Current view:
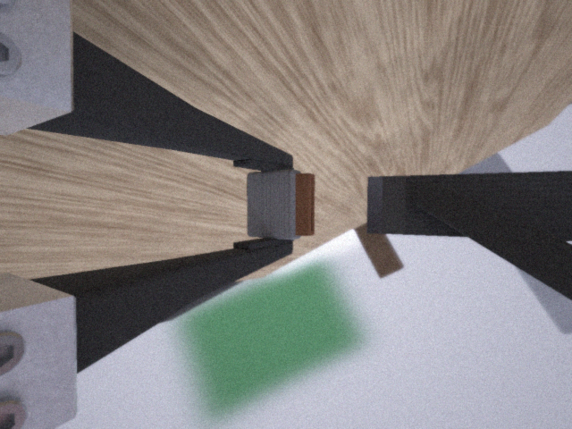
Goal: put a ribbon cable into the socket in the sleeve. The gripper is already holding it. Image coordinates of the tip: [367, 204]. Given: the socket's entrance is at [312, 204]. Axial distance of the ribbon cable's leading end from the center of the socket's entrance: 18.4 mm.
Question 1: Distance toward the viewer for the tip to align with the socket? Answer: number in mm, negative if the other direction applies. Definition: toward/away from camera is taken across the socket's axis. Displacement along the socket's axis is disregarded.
-3.3
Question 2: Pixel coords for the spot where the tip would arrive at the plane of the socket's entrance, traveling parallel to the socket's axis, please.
[307, 204]
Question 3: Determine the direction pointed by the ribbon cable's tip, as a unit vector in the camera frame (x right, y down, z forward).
[-0.92, -0.01, 0.38]
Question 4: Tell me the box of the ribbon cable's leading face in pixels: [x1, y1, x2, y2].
[366, 177, 367, 232]
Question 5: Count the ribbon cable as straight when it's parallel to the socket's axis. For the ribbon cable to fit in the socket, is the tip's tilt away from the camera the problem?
No
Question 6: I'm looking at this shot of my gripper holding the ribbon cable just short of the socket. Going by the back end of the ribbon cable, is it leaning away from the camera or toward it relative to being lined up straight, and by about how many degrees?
Away from the camera, 8°
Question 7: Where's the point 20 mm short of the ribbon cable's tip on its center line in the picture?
[447, 205]
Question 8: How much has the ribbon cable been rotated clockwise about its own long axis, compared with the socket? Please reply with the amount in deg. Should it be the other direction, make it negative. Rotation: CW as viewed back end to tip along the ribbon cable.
5
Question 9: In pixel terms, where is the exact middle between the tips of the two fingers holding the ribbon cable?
[419, 193]
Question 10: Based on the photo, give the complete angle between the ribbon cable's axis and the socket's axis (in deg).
8
